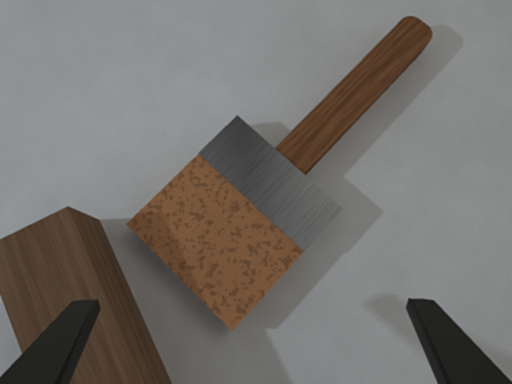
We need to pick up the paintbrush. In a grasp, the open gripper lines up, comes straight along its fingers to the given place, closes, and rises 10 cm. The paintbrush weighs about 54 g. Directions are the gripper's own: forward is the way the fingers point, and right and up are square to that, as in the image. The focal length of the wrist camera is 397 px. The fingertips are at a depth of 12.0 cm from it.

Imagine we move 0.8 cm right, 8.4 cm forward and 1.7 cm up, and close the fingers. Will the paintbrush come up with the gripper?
No

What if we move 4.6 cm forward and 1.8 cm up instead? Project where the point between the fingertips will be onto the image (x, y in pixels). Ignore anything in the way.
[253, 176]
